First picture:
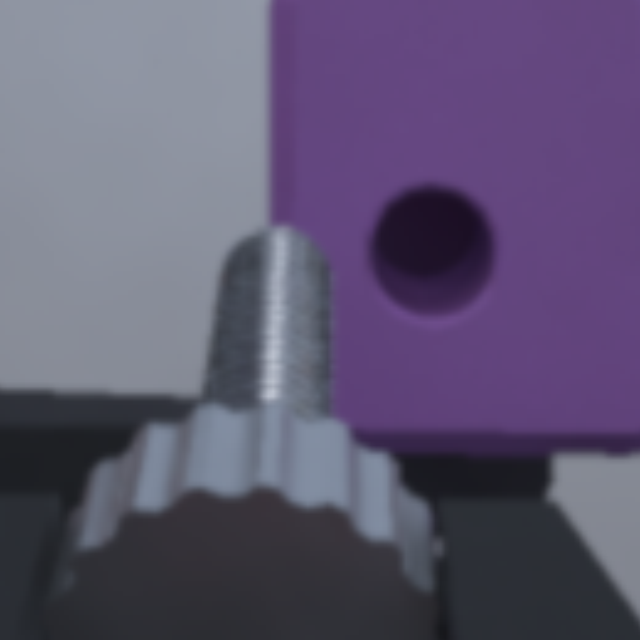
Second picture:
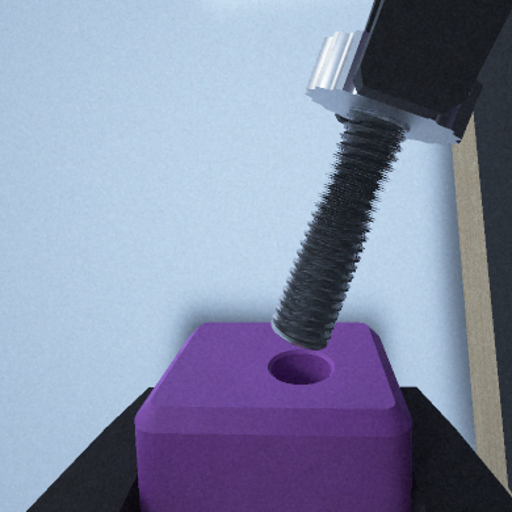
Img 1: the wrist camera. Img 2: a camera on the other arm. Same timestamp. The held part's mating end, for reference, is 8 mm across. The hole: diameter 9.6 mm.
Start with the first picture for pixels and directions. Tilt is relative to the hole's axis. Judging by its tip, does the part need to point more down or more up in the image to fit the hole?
down

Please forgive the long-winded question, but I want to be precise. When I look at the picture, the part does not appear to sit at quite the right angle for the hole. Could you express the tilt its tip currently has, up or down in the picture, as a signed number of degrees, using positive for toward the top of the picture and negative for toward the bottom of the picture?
+21.0°

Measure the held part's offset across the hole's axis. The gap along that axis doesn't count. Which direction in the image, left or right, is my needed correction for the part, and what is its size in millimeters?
Right, 11.3 mm
